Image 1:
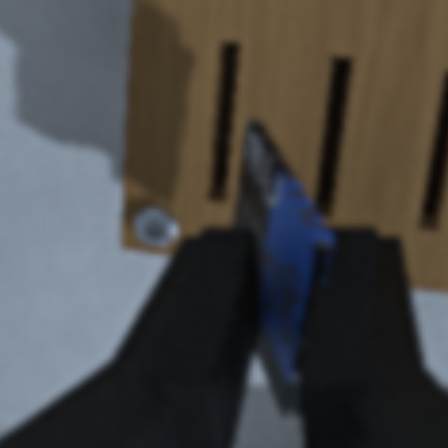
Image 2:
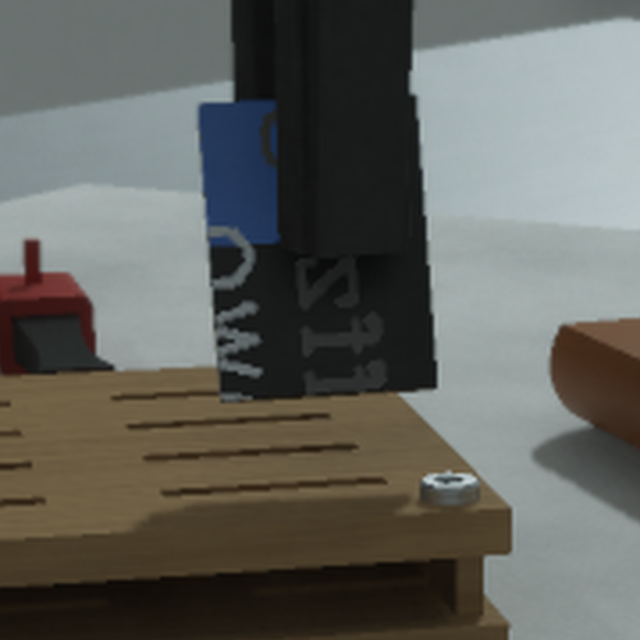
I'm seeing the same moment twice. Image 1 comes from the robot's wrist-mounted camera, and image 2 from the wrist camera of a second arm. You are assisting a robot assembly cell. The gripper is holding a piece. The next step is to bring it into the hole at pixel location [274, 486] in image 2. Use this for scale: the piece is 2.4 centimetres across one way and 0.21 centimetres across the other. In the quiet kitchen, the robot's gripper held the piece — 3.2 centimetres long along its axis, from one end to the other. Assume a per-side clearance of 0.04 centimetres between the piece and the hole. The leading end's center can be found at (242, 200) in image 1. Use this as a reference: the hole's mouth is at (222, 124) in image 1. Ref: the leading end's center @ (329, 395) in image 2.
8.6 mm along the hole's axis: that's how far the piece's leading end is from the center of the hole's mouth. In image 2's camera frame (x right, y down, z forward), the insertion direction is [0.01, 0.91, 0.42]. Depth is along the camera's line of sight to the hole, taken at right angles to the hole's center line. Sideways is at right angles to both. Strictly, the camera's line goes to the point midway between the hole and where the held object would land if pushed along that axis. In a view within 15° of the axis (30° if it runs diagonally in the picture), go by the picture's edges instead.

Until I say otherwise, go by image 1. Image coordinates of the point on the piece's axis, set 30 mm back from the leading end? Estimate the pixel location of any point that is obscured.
(301, 323)

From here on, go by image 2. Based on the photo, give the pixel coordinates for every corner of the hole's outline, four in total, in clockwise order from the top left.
(159, 490), (382, 476), (388, 483), (163, 497)

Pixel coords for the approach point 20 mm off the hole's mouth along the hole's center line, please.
(271, 302)

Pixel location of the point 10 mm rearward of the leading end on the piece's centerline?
(322, 304)

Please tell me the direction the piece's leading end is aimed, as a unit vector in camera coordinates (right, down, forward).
[0.08, 0.99, 0.08]

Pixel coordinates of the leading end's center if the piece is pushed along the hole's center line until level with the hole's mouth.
(330, 472)

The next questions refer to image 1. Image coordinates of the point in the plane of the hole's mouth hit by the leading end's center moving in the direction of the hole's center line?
(250, 174)

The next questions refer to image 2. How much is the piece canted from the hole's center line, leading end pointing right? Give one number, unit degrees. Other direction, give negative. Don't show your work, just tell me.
4

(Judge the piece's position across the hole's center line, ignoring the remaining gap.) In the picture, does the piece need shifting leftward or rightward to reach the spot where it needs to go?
It needs shifting leftward.

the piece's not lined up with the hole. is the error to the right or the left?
to the right

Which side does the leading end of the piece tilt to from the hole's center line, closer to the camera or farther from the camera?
closer

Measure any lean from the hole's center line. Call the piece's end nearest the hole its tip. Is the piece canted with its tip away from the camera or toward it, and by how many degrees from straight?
Tip toward the camera, 20°

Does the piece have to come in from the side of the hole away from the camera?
Yes

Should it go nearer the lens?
Yes

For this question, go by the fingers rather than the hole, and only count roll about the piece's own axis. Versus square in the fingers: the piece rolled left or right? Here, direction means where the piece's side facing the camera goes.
left

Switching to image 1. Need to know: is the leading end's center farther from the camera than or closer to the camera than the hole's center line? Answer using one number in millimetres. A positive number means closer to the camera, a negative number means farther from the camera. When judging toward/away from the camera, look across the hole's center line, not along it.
-6

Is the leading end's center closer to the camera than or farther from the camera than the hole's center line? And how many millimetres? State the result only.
farther, 6 mm

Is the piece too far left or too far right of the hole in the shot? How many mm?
Right, 6 mm

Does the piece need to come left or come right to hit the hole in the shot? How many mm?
Left, 6 mm
